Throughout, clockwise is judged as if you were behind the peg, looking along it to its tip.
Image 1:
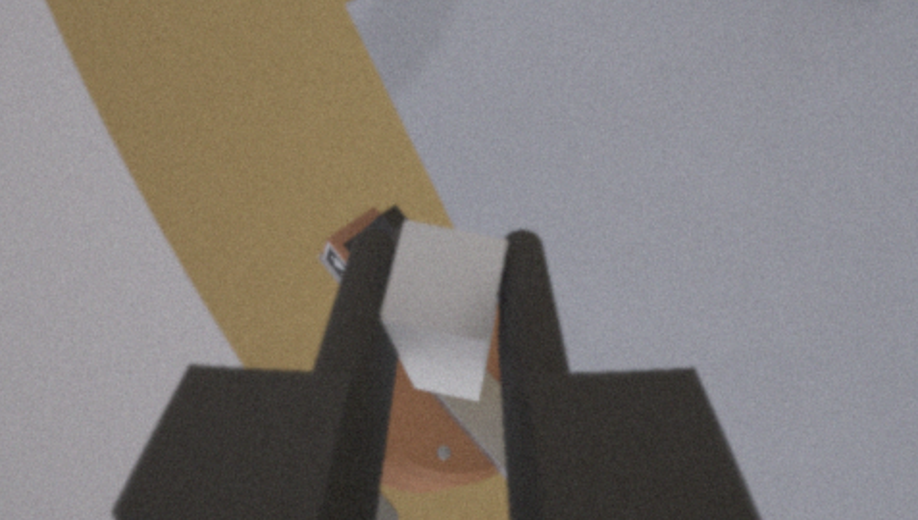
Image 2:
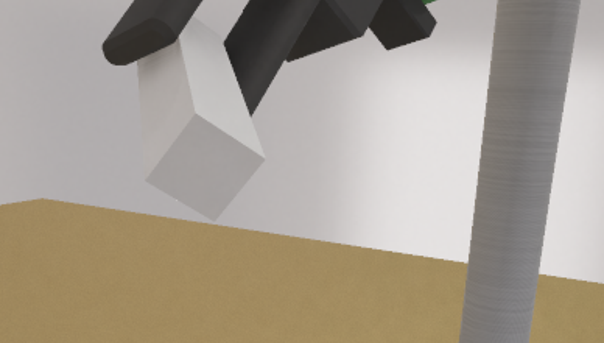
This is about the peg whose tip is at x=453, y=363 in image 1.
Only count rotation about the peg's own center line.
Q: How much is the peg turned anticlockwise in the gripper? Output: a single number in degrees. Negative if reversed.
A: -12
